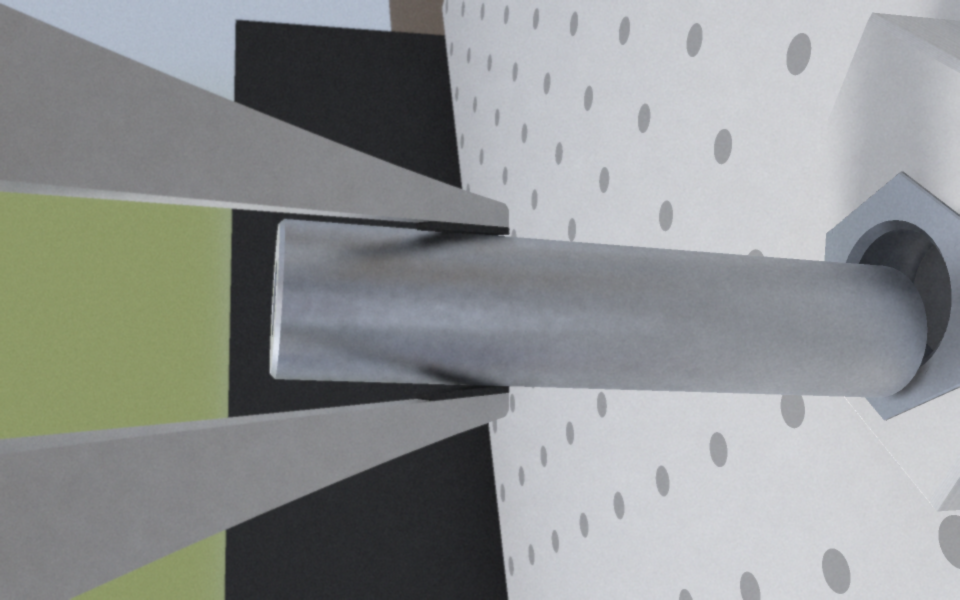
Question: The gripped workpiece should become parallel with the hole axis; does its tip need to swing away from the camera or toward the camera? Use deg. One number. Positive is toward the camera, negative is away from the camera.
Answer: +1.0

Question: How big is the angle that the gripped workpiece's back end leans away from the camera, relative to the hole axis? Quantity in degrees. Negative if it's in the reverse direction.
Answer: -1.0

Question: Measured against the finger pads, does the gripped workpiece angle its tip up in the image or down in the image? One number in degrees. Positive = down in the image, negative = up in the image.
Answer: +3.2

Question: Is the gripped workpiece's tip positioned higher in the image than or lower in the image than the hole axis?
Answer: lower

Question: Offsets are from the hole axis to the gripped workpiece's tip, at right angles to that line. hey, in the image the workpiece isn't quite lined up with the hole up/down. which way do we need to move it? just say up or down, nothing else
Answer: up

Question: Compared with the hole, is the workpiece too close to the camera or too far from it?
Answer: Too far

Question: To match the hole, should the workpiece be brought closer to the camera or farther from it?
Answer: Closer

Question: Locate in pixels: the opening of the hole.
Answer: (890, 297)

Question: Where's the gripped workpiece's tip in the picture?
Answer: (876, 331)

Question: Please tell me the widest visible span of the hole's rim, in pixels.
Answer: 137 px

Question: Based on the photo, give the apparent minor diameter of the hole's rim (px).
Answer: 98 px

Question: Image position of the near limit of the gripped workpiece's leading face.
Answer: (927, 332)

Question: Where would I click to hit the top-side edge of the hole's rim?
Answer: (889, 229)

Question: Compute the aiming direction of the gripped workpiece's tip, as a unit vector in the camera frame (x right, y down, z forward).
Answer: [0.97, 0.06, 0.25]

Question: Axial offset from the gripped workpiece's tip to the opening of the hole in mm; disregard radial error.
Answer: 1.0 mm

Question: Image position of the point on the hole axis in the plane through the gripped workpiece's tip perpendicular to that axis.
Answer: (886, 297)

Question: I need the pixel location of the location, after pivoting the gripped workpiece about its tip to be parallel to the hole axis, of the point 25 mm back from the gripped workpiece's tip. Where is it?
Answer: (779, 332)
